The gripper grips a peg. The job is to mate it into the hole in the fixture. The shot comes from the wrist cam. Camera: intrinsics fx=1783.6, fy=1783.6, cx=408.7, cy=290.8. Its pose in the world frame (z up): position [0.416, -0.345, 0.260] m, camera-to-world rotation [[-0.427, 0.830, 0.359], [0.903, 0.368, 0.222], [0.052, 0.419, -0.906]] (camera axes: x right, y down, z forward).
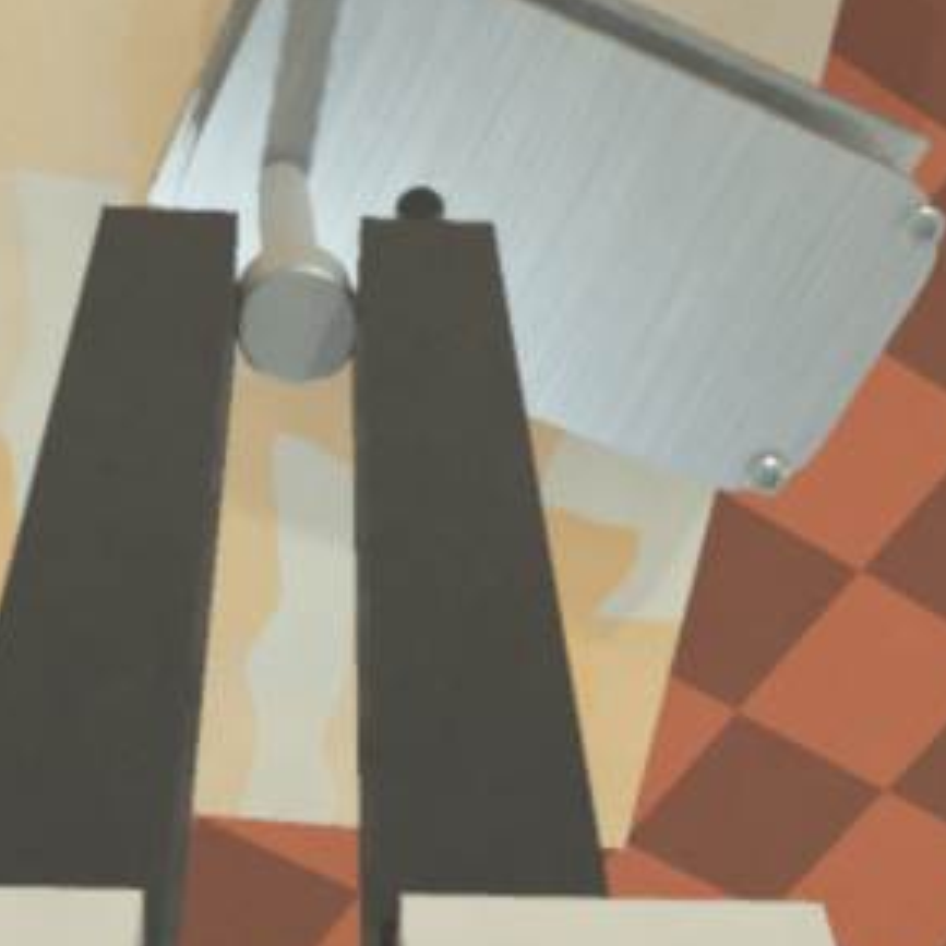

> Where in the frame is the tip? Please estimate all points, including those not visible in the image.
[282, 186]

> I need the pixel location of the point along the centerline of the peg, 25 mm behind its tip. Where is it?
[286, 225]

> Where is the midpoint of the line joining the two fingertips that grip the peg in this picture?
[296, 280]

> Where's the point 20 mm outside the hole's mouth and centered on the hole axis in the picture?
[428, 267]

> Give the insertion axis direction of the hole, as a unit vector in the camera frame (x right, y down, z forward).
[-0.05, -0.42, 0.91]

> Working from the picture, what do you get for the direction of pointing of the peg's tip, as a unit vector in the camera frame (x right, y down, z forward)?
[-0.09, -0.25, 0.96]

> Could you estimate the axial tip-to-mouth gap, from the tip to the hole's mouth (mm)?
1.6

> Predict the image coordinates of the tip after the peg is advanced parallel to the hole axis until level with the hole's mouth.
[282, 182]

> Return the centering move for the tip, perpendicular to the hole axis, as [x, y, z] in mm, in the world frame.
[-4.1, 19.2, 0.0]

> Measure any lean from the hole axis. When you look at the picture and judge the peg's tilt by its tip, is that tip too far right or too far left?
The tip is too far left.

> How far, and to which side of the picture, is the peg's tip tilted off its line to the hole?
3° to the left

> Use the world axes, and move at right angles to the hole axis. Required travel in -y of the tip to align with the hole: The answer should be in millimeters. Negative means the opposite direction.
-19.2

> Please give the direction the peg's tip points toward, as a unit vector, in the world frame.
[0.17, 0.04, -0.98]

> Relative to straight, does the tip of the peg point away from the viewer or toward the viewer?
away

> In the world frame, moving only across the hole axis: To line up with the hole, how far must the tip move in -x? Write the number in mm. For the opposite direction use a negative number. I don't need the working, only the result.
4.1

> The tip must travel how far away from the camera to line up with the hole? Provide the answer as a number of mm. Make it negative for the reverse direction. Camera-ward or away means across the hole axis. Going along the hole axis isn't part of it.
5.4
